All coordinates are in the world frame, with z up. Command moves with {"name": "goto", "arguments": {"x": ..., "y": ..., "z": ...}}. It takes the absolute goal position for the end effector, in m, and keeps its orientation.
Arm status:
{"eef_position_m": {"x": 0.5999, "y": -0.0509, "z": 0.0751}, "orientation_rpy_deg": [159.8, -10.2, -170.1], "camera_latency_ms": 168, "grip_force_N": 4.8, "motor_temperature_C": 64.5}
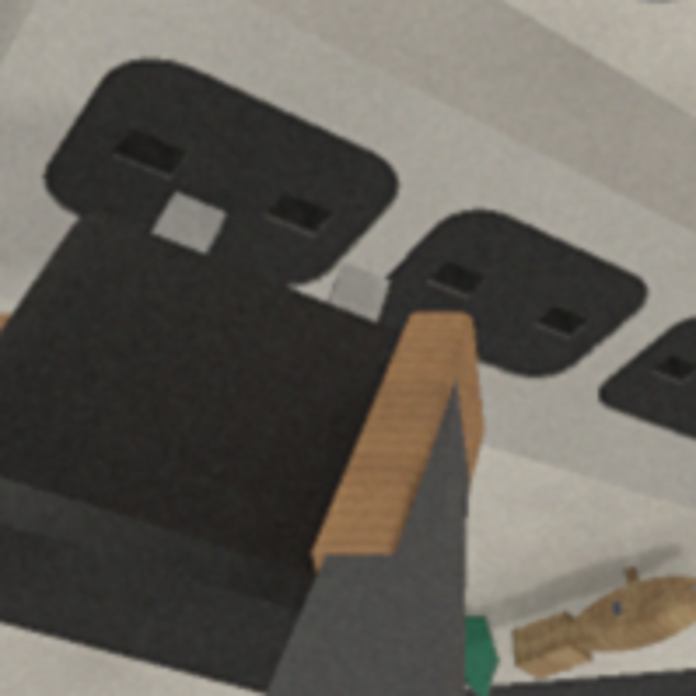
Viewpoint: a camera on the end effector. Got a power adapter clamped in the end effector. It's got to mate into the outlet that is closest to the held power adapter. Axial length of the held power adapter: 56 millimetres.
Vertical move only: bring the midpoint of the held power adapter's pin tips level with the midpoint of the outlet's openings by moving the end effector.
{"name": "goto", "arguments": {"x": 0.5999, "y": -0.0509, "z": 0.0573}}
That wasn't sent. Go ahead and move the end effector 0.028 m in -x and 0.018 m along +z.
{"name": "goto", "arguments": {"x": 0.5719, "y": -0.0509, "z": 0.0931}}
